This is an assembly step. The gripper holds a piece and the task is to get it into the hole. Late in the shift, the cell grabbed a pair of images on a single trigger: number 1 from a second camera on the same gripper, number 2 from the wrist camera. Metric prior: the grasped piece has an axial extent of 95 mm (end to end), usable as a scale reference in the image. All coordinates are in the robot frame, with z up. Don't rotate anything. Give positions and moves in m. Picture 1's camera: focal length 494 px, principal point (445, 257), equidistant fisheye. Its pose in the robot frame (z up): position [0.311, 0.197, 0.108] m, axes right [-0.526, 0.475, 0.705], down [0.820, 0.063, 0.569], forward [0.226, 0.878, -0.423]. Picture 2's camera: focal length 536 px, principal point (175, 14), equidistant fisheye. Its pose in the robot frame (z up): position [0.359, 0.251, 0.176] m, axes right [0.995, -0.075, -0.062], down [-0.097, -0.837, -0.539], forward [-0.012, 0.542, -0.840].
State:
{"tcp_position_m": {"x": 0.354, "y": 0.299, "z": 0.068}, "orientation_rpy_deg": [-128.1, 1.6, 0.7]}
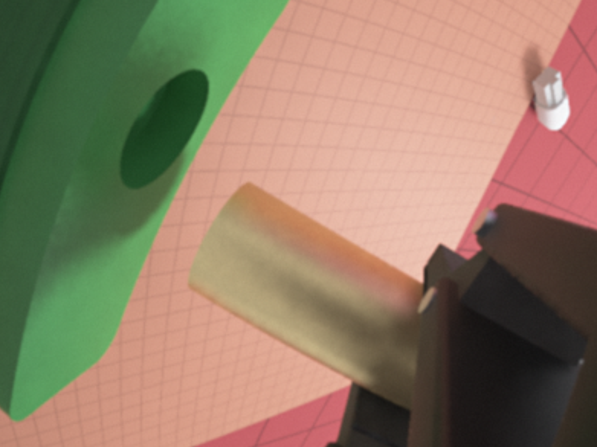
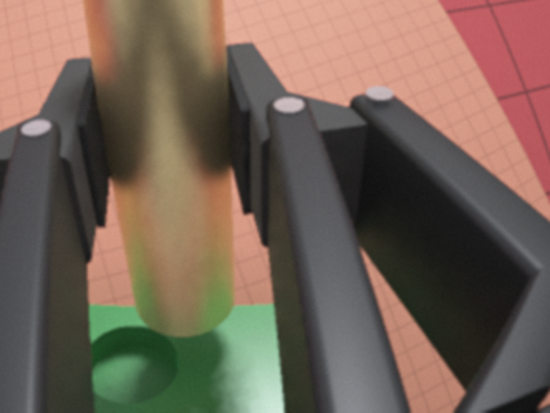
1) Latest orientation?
[-128.1, 1.6, 0.7]
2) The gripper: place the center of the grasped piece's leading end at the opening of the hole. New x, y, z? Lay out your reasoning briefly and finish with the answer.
Now at {"x": 0.354, "y": 0.299, "z": 0.068}
Move by {"x": -0.016, "y": -0.017, "z": -0.008}
x: 0.354 - 0.016 = 0.338
y: 0.299 - 0.017 = 0.282
z: 0.068 - 0.008 = 0.060
Answer: {"x": 0.338, "y": 0.282, "z": 0.060}
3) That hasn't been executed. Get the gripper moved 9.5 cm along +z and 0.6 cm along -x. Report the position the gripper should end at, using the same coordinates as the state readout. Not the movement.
{"x": 0.348, "y": 0.299, "z": 0.163}
